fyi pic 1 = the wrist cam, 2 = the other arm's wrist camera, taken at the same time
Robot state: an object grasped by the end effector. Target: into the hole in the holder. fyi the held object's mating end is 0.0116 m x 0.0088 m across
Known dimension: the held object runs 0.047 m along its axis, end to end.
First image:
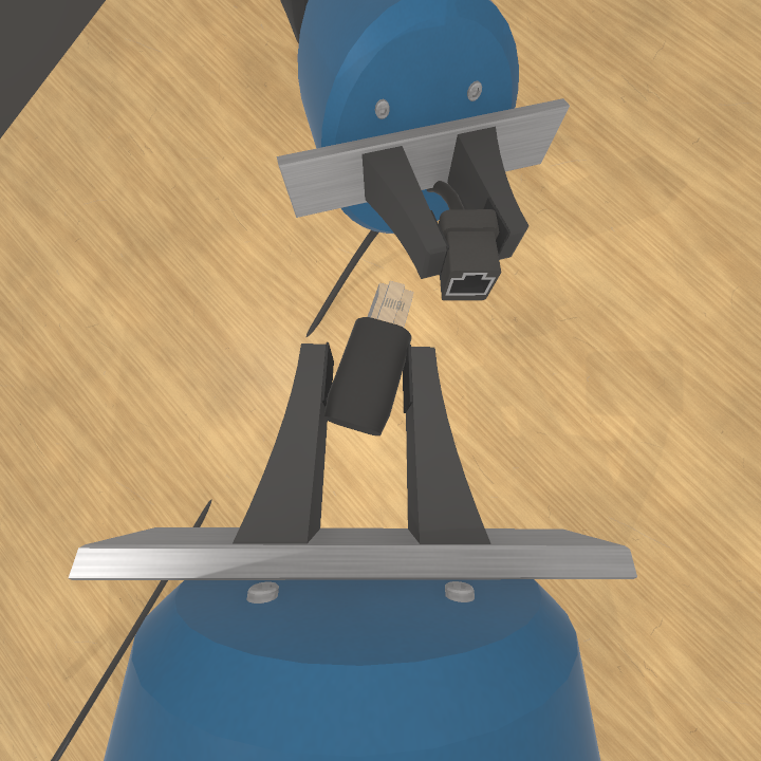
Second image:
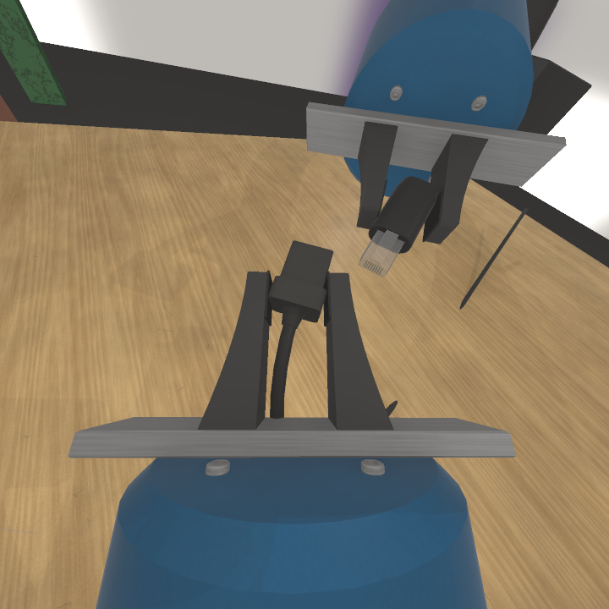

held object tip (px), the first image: [395, 292]
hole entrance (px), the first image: [469, 286]
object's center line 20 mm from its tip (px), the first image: [379, 344]
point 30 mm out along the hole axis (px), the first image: [480, 370]
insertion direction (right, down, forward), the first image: [0.01, -0.94, 0.35]
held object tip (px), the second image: [372, 267]
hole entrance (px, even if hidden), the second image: [311, 256]
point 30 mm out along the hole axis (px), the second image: [329, 199]
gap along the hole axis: 2 mm
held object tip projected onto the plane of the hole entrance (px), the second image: [371, 272]
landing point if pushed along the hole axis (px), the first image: [395, 287]
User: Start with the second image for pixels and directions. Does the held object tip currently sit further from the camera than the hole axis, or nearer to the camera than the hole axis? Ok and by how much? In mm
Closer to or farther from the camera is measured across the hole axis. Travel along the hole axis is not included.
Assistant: 2 mm further
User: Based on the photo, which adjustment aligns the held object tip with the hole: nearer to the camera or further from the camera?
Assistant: nearer
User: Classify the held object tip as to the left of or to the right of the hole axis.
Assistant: right
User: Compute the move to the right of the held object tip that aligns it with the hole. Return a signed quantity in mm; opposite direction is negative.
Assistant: -25
